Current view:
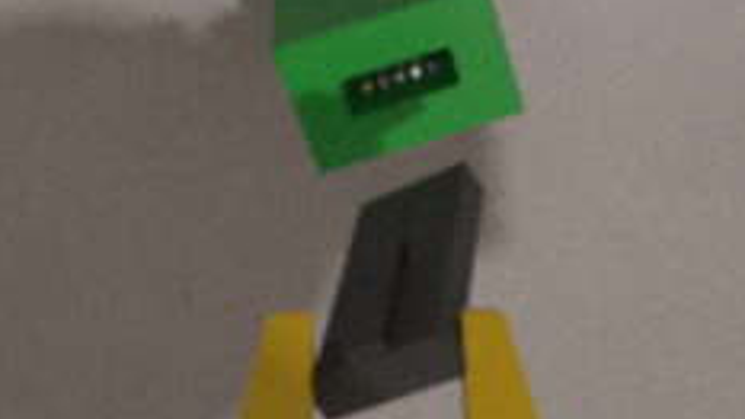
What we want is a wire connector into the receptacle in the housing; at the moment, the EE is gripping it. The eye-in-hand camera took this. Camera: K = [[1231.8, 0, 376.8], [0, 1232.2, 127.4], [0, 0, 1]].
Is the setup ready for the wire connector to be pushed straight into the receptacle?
No. Tilt the wire connector's tail end 12° right and 4° to the near side, pivoting on its tip. Roll it 13° clockwise, as seen from its tail end. Shift the wire connector 5 mm to the near side. Then push it straight in.
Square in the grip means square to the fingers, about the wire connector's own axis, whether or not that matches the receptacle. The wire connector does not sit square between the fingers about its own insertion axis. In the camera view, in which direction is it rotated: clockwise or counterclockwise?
Counterclockwise
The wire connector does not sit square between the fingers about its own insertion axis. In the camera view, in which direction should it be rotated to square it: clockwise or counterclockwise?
Clockwise
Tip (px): (422, 197)
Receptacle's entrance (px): (400, 82)
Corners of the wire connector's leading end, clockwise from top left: (359, 203), (465, 158), (486, 191), (381, 234)
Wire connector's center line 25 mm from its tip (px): (387, 358)
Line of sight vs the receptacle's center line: 24°
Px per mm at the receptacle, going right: 8.6
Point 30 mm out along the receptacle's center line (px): (419, 211)
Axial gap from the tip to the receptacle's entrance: 18 mm
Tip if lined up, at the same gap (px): (411, 154)
